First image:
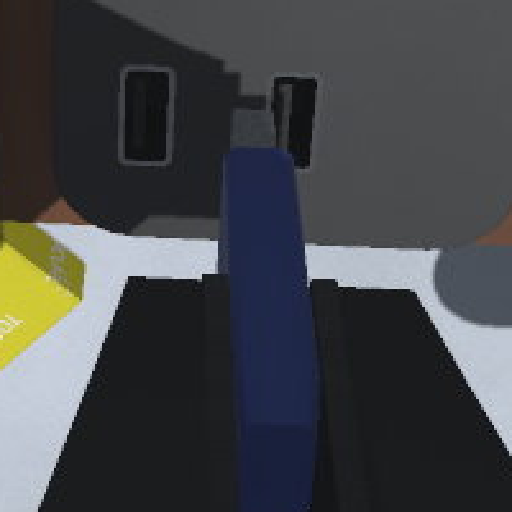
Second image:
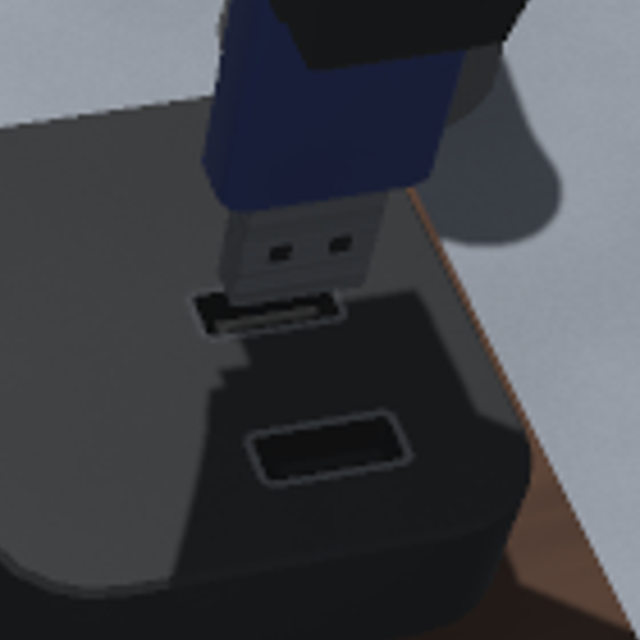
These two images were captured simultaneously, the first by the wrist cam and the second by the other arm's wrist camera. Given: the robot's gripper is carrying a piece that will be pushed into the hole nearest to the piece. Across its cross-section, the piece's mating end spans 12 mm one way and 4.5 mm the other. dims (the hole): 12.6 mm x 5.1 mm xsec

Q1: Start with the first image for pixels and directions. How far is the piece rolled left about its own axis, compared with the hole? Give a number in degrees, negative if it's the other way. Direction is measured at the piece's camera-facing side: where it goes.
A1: 0
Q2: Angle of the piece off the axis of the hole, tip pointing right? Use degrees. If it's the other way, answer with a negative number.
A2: 0
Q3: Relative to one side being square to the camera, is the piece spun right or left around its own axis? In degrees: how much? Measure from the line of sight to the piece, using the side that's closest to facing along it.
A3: right, 7°
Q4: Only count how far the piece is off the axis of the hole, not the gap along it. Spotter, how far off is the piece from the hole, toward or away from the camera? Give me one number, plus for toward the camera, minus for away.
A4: +2 mm
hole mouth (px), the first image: (291, 123)
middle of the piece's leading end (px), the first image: (249, 153)
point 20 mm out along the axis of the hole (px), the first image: (304, 225)
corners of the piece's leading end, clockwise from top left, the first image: (232, 107), (273, 109), (265, 198), (226, 197)
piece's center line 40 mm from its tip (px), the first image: (267, 411)
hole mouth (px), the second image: (266, 306)
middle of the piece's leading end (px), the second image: (290, 280)
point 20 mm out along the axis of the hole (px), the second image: (305, 129)
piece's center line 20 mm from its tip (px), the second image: (334, 91)
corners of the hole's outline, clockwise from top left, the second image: (191, 296), (323, 275), (341, 315), (208, 337)
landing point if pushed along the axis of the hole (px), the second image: (273, 351)
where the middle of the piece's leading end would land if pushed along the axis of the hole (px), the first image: (246, 113)
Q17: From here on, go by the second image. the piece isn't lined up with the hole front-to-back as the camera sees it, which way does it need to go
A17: back, away from the camera
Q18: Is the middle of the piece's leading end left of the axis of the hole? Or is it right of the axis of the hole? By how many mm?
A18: right, 2 mm
